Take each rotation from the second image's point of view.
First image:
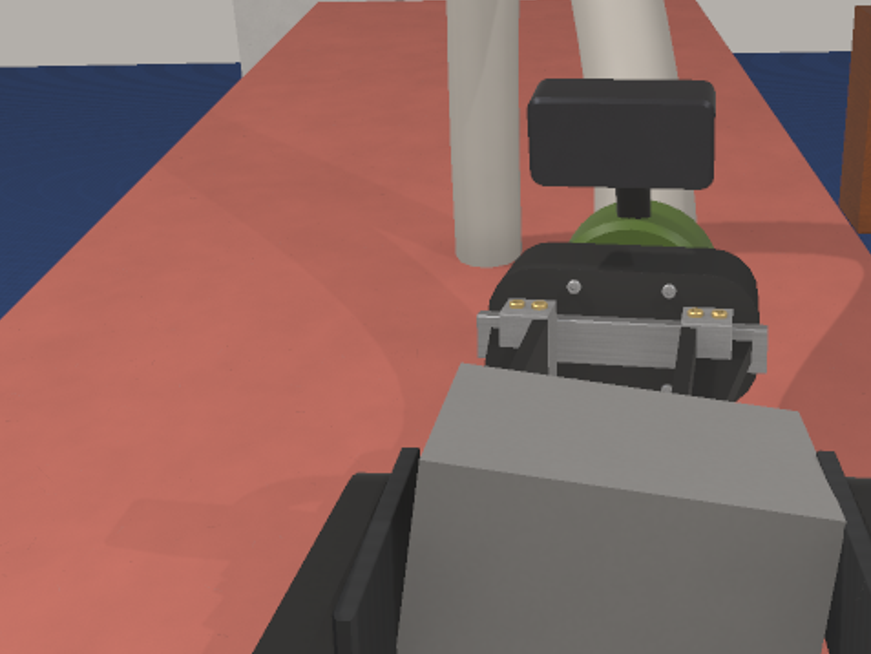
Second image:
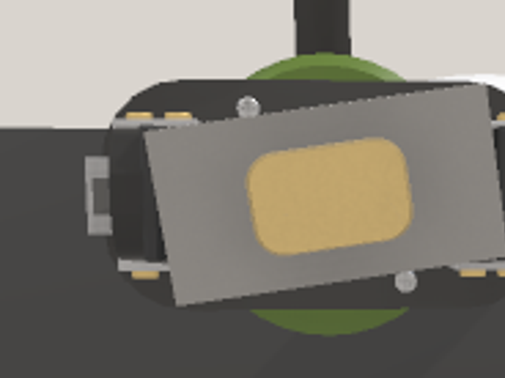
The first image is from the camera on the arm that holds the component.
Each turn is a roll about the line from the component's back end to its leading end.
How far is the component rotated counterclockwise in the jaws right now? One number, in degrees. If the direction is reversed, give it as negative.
8
